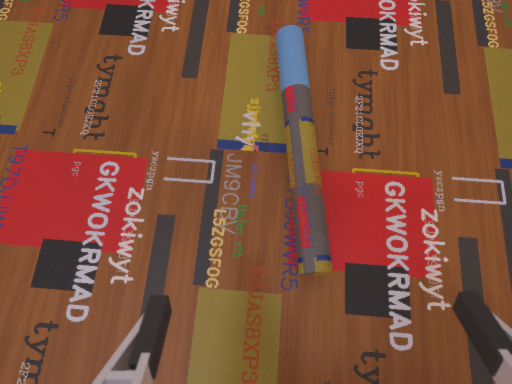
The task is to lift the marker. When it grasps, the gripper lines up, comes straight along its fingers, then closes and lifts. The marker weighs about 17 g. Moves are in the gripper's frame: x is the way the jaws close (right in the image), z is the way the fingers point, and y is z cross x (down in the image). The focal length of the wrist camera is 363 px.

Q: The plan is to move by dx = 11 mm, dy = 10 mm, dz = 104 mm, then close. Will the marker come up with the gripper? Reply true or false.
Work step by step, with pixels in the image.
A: Open fingertips: [234, 162] and [378, 160]
Their height above the table: 8 mm
Way in: clear.
The fingers overlap it by 15 mm from their tips.
Width at the pads: 15 mm
Once gripped, the pads press on it about 5° from head-on.
Weight: about 17 g
Center of mass: [301, 140]
The pads can hold that.
Answer: true

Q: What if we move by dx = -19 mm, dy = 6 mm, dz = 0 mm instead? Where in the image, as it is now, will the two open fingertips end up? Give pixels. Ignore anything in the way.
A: [104, 319] and [377, 316]

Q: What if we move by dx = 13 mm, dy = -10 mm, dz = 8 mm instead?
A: [220, 255] and [500, 251]

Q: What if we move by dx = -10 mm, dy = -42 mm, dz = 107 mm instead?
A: [183, 57] and [348, 54]

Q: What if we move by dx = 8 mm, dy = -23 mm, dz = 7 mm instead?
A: [194, 216] and [496, 212]

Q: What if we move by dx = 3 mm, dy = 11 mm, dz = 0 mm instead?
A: [187, 328] and [455, 325]

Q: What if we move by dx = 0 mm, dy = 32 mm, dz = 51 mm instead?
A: [204, 262] and [379, 260]
